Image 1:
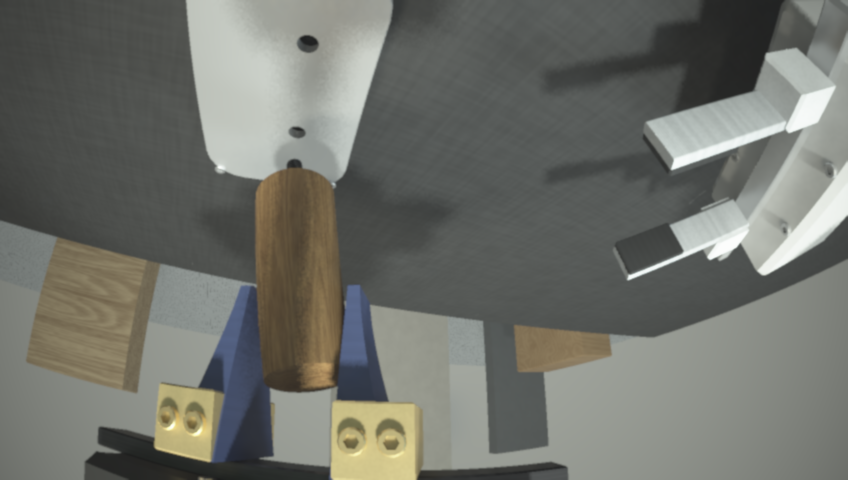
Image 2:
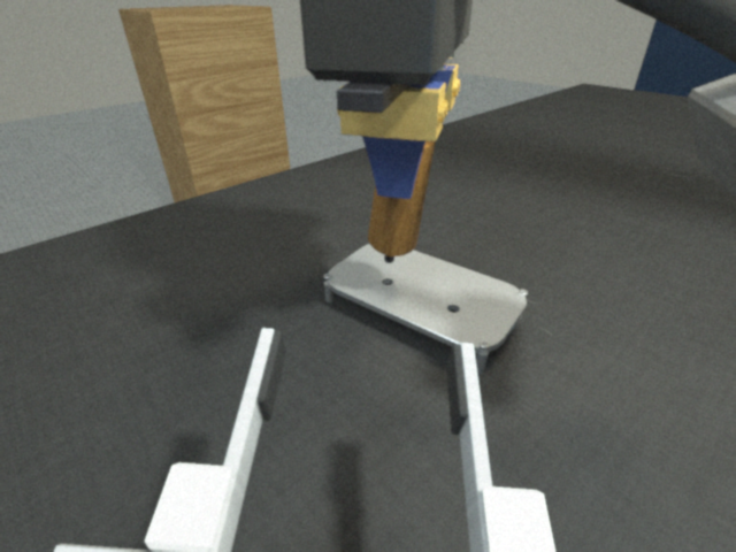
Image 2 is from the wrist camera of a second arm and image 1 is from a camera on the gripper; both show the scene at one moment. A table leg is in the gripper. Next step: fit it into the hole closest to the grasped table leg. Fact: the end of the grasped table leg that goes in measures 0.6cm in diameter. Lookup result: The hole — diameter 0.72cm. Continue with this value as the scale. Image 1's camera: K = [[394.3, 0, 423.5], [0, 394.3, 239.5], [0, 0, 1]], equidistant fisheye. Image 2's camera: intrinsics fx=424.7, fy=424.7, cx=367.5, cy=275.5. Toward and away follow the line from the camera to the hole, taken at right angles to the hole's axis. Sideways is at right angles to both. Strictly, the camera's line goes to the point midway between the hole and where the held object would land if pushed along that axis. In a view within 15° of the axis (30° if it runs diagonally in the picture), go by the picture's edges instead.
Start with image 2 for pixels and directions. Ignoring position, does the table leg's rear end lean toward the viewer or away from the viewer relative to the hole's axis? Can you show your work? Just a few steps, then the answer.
If it were straight, the table leg would be seen about 58° from end-on
It's seen about 43° from end-on
Its rear end leans 58 - 43 = 15° toward the viewer, so its leading end points away from the viewer
So: toward
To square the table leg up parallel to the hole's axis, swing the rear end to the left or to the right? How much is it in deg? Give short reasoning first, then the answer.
Leading end at (389, 259)
30 mm back along its center line: (395, 220)
If it were straight, that would be at (389, 212)
The difference has a component of 5.5 px to the right
At about 1.9 px/mm, that's 5.5 / 1.9 = 2.9 mm
Its rear end leans asin(2.9 / 30) = 6° that way, so its leading end points to the left
So: left, 6 degrees
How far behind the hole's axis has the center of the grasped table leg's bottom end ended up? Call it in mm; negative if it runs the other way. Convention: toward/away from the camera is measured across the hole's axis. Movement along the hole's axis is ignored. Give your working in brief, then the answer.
Image 2: leading end at (389, 259), hole at (387, 281)
Image 1: leading end at (294, 164), hole at (297, 132)
Let g be the gap along the axis, d the offset away from image 2's camera, and s the offset to the right in image 2
s ≈ 0.5 mm
In image 2 it looks 12.5 mm out along the axis: 0.82 g + 0.57 d = 12.5
In image 1 it looks 1.7 mm across the axis (right is positive): -0.78 d - 0.63 s = 1.7
Solving: g = 17.0 mm, d = -2.6 mm
So: -2.6
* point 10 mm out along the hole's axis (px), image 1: (292, 151)
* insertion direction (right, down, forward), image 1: [-0.01, -0.89, 0.45]
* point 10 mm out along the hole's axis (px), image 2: (388, 267)
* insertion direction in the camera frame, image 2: [0.01, 0.83, 0.56]
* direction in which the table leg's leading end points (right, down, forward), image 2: [-0.07, 0.65, 0.76]
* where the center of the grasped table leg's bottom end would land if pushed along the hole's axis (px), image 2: (388, 284)
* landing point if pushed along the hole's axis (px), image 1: (301, 130)
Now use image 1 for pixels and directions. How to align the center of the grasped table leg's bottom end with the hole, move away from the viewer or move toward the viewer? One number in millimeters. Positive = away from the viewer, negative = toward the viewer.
2.0
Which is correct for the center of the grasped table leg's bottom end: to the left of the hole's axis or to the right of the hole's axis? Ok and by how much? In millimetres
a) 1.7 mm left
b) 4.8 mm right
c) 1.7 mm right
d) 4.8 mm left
c
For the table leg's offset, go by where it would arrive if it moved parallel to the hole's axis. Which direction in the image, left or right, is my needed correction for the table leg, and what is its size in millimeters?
Left, 1.7 mm
